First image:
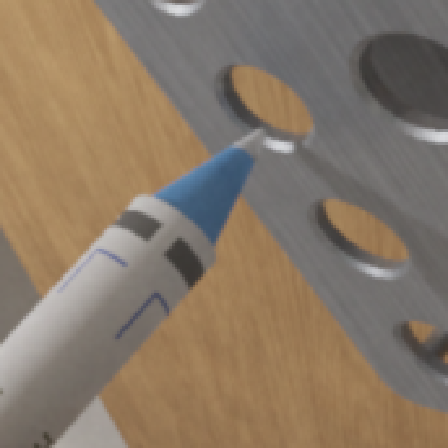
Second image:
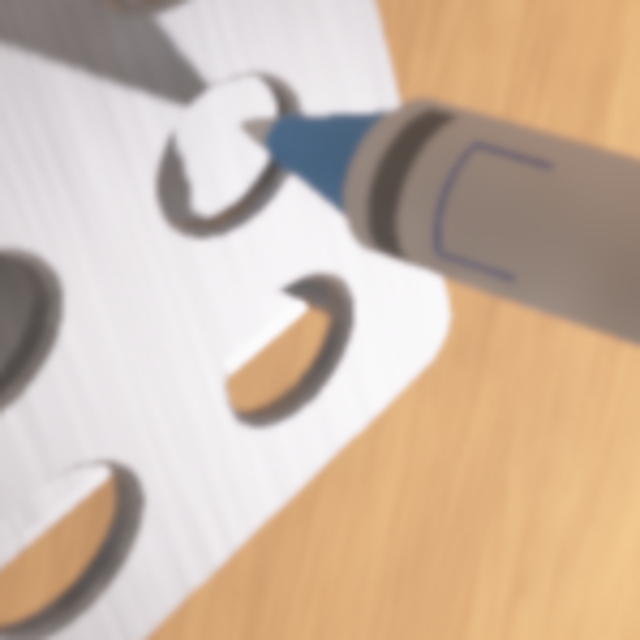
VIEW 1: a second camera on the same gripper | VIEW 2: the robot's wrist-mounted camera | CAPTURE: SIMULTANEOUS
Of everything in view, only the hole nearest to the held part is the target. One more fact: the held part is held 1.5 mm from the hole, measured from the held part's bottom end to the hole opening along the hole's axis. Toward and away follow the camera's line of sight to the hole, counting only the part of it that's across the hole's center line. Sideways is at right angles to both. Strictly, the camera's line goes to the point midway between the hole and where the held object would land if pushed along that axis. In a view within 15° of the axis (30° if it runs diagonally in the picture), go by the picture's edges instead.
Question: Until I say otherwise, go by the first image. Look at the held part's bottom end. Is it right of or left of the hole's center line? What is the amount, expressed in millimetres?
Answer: Right, 2.8 mm

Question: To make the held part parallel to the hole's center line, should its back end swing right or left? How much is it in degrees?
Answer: Left, 2 deg

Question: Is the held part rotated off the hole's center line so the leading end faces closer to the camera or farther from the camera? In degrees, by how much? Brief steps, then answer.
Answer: If it were straight, the held part would be seen about 59° from end-on
It's seen about 62° from end-on
Its back end leans 62 - 59 = 3° farther from the camera, so its leading end points closer to the camera
Final answer: Closer, 3 deg

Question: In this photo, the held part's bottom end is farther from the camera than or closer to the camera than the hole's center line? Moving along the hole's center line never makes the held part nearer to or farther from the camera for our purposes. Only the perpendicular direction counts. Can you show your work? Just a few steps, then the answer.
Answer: The first image: leading end at (263, 132), hole at (261, 109)
The second image: leading end at (245, 124), hole at (233, 155)
Let g be the gap along the axis, d the offset away from the first image's camera, and s the offset to the right in the first image
s ≈ 2.8 mm
In the first image it looks 2.7 mm out along the axis: 0.85 g + 0.52 d - 0.01 s = 2.7
In the second image it looks -3.3 mm across the axis (down is positive): -0.99 d - 0.17 s = -3.3
Solving: g = 1.5 mm, d = 2.9 mm
Final answer: Farther

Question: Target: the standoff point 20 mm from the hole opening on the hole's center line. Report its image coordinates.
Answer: (185, 188)

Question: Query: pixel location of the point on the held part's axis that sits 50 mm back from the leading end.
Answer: (69, 347)

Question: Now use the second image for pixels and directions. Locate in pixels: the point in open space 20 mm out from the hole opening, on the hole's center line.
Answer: (364, 209)

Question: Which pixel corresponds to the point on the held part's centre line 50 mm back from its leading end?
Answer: (610, 240)

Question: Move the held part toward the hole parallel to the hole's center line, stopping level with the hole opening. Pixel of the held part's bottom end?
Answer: (236, 121)

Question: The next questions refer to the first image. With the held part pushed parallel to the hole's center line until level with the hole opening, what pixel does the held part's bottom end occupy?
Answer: (268, 126)

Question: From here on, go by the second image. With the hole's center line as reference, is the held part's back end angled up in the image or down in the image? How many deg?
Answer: Up, 3 deg
